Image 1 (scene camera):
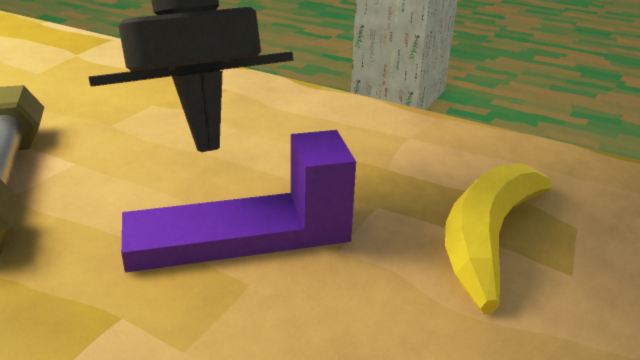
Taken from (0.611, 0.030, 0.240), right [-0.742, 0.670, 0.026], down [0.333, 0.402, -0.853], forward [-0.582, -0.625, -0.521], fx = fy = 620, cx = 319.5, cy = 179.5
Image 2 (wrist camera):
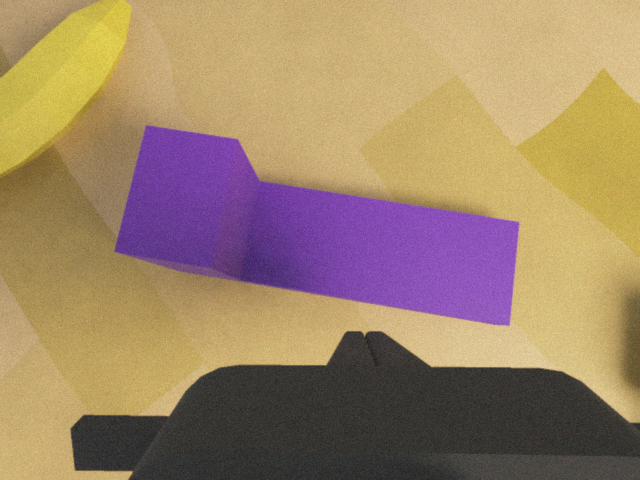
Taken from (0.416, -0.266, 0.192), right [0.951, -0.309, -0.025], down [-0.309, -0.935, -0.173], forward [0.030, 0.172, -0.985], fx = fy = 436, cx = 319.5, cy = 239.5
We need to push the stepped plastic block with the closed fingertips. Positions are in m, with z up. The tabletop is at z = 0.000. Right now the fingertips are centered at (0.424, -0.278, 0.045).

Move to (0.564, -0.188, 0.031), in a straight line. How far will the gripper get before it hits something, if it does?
All the way

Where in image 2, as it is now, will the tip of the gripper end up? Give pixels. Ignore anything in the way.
(618, 13)

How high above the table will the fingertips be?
0.031 m

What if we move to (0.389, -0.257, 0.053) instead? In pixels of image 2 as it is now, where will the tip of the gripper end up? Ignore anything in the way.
(239, 315)

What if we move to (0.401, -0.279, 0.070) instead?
(292, 379)

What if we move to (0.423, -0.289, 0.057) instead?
(378, 383)

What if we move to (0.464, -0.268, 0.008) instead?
(442, 285)

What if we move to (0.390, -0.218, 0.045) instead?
(218, 207)

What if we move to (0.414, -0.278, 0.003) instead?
(334, 345)

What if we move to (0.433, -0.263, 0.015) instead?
(369, 295)
